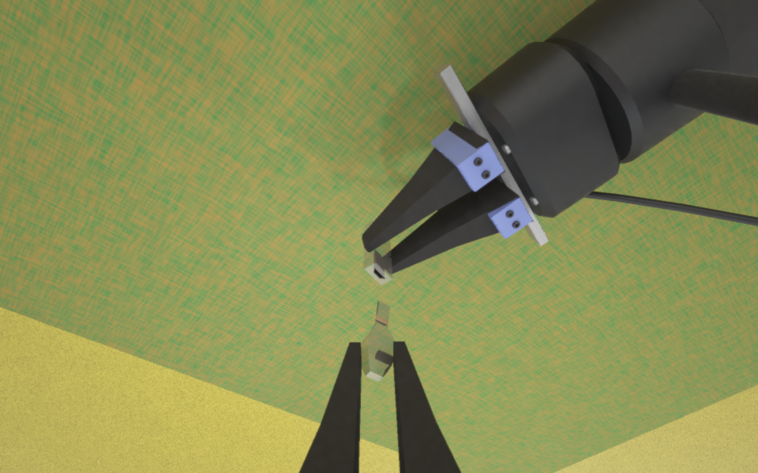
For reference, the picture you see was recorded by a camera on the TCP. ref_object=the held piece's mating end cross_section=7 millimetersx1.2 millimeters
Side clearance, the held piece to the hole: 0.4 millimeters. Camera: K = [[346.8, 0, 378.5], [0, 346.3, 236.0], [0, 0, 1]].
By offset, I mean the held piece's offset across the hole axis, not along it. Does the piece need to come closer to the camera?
Yes.
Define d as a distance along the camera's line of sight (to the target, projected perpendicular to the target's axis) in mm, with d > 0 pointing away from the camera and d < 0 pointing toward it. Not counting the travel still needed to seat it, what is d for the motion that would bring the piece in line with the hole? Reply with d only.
-5.9
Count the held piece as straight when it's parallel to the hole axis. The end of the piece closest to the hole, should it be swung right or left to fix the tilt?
It should be swung left.
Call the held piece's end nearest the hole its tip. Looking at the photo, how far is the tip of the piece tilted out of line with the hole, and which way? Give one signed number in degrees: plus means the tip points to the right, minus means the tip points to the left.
6°
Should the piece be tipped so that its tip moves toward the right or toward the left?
Its tip should move toward the left.
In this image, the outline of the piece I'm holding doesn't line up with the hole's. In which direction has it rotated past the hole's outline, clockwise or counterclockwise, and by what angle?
Counterclockwise, 25°.
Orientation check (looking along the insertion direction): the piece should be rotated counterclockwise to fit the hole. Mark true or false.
False
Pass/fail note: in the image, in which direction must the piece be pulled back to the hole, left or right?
Left
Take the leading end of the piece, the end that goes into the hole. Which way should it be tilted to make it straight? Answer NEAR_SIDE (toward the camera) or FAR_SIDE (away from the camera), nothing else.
NEAR_SIDE
